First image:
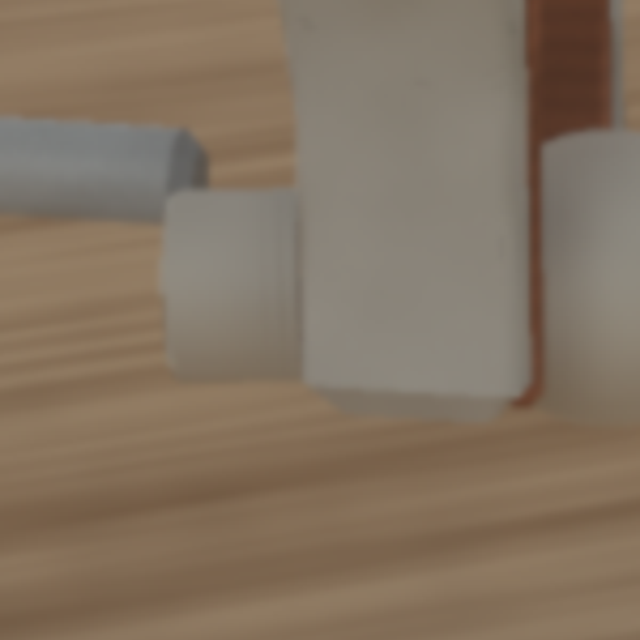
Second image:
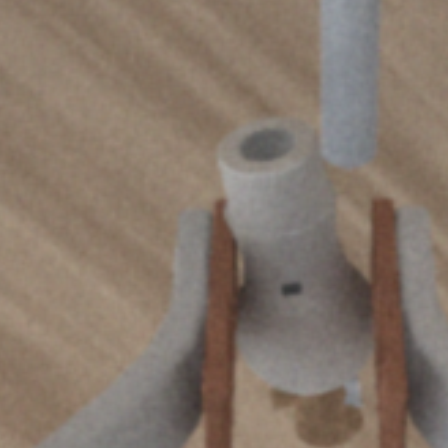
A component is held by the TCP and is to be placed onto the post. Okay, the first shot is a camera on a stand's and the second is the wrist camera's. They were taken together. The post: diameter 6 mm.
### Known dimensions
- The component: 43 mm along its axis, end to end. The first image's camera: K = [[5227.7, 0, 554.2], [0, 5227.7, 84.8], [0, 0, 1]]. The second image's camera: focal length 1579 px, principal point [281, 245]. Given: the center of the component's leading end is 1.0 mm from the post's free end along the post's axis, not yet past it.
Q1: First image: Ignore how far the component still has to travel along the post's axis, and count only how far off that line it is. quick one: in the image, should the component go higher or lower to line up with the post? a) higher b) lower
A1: a
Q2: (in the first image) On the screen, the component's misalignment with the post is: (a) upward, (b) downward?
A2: (b) downward
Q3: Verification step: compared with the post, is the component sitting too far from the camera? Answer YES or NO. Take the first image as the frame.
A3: NO
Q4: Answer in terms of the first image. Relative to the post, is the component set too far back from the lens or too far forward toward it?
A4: Too far forward toward the lens, 7 mm.
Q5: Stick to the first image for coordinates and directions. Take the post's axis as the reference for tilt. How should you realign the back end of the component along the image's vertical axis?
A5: Tilt it down
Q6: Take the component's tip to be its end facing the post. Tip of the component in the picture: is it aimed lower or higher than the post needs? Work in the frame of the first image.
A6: lower
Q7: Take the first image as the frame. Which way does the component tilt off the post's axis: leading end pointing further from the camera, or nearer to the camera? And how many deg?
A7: Nearer, 8 degrees
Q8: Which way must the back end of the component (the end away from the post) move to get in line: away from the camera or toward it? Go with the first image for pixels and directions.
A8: Toward it
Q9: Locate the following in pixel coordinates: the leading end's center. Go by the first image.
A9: [175, 287]
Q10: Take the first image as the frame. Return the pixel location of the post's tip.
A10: [201, 178]
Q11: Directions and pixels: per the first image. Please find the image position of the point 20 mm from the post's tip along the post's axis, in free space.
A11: [520, 198]
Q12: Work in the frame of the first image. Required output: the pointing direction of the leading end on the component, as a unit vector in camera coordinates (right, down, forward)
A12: [-1.00, 0.02, 0.08]
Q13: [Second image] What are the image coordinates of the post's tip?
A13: [349, 159]
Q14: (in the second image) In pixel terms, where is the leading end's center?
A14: [267, 144]
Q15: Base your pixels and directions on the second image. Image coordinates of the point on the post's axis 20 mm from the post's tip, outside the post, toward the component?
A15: [347, 297]
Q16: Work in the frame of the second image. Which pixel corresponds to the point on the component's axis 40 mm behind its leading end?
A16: [324, 405]
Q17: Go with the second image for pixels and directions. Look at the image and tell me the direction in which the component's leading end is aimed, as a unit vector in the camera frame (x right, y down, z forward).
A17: [-0.18, -0.78, -0.60]
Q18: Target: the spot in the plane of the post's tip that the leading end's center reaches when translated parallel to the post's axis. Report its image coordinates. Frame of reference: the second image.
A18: [267, 137]
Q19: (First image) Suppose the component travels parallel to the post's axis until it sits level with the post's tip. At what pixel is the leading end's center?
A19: [158, 286]
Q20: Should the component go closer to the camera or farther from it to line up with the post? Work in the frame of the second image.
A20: Closer
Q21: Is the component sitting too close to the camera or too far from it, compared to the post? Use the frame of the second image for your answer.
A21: Too far
